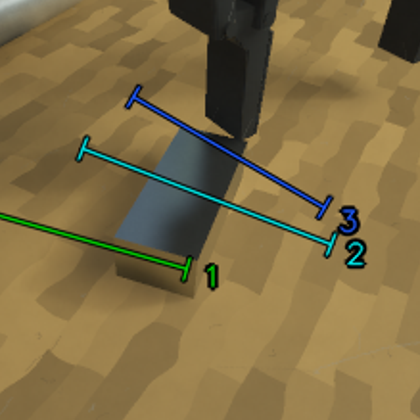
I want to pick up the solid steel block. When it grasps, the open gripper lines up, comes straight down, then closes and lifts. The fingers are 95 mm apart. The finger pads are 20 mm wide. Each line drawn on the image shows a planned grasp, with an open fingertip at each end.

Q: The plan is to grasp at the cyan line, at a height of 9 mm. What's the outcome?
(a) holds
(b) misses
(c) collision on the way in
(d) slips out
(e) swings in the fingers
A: a
